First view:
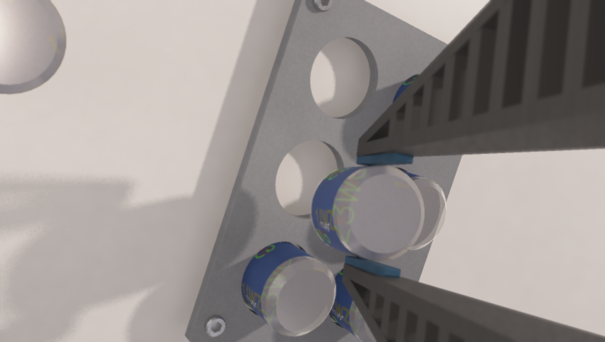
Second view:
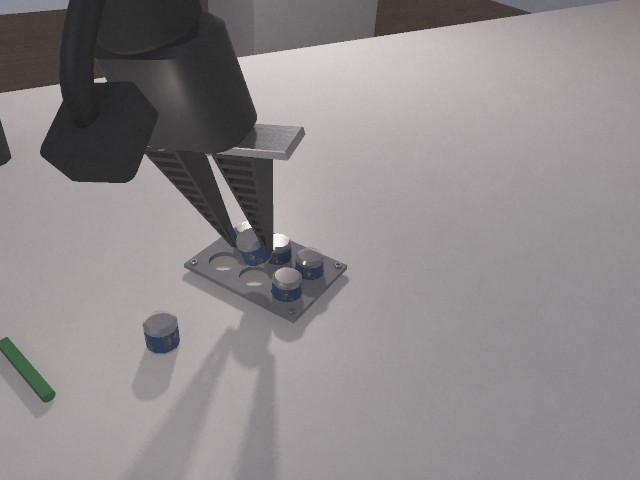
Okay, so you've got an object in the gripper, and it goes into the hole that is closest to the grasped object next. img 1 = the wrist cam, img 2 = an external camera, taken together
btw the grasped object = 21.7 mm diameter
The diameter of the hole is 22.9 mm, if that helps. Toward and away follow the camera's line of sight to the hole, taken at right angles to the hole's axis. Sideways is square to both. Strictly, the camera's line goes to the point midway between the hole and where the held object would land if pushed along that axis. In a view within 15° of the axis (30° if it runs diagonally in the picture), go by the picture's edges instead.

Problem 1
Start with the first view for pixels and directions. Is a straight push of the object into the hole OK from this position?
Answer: No. Tilt the object's tail end 7 degrees down in the image and 17 degrees away from the camera, pivoting on its leading end. Shift the object 3.3 mm up in the image and 1.8 mm towards the camera. Then push it straight in.
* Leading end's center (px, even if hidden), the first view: (346, 209)
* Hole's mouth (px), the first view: (311, 180)
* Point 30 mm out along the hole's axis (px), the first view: (375, 207)
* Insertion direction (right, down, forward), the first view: [-0.50, -0.20, 0.84]
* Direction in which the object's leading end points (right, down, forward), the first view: [-0.30, 0.02, 0.95]
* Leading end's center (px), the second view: (259, 258)
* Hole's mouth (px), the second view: (254, 275)
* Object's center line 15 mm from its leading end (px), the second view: (252, 244)
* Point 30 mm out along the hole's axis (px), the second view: (253, 244)
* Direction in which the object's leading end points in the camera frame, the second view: [0.22, 0.69, 0.69]
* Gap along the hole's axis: 17.9 mm
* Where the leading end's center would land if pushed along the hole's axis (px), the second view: (259, 276)
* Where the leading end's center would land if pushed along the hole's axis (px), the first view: (311, 193)
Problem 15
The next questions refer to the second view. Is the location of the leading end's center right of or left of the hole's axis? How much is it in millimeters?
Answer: 3.7 mm right
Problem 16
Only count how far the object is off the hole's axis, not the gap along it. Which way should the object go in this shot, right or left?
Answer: It should go left.
